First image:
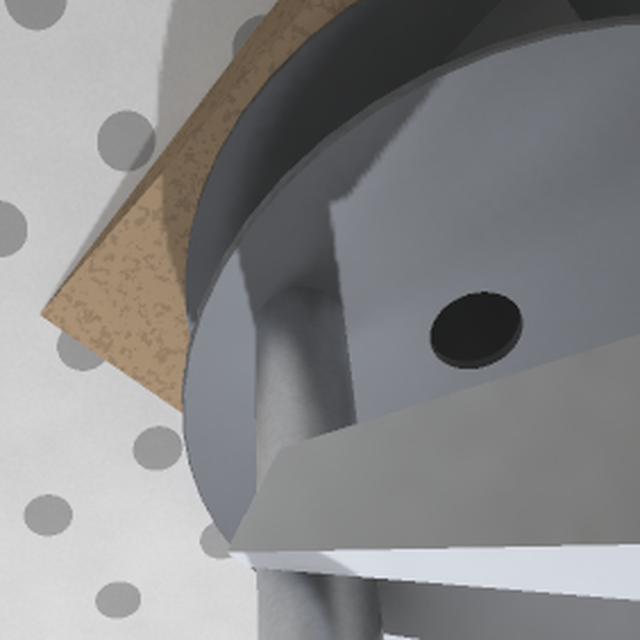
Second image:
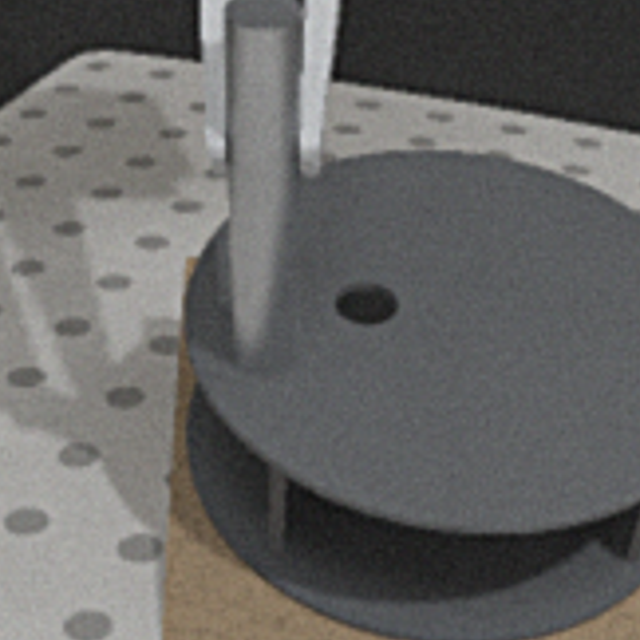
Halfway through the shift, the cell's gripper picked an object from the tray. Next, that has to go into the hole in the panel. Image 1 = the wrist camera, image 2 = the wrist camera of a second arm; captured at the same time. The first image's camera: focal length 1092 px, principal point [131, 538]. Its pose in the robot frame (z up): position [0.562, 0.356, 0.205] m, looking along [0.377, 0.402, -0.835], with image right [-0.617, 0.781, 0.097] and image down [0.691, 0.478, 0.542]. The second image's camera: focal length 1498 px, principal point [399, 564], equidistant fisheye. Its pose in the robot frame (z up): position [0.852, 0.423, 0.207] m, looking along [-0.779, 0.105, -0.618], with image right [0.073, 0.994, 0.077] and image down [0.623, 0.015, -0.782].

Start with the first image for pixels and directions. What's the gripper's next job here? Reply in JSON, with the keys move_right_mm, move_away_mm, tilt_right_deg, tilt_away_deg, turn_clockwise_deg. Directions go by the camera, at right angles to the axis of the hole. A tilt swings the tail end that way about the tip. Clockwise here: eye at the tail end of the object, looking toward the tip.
{"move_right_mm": 25.2, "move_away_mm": 9.2, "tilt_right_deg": 1, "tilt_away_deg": 2, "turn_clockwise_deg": 0}
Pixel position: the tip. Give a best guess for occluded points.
[299, 326]
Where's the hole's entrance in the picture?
[476, 331]
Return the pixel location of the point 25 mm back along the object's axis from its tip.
[306, 423]
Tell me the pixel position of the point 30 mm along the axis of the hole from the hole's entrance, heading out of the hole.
[516, 456]
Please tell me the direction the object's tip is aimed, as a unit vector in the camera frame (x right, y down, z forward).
[0.08, -0.67, 0.74]
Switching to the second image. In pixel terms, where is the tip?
[266, 353]
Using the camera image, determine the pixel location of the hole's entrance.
[366, 303]
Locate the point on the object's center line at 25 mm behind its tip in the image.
[265, 260]
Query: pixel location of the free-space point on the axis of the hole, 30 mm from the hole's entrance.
[378, 193]
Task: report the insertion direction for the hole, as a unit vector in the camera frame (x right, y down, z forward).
[-0.09, 0.62, 0.78]
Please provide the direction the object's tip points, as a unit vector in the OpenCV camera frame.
[-0.05, 0.62, 0.79]
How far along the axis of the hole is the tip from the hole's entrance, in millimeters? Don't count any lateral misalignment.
0.4 mm
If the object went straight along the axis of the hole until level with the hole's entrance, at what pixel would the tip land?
[266, 354]
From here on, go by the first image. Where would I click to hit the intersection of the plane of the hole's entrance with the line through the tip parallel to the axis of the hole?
[299, 325]
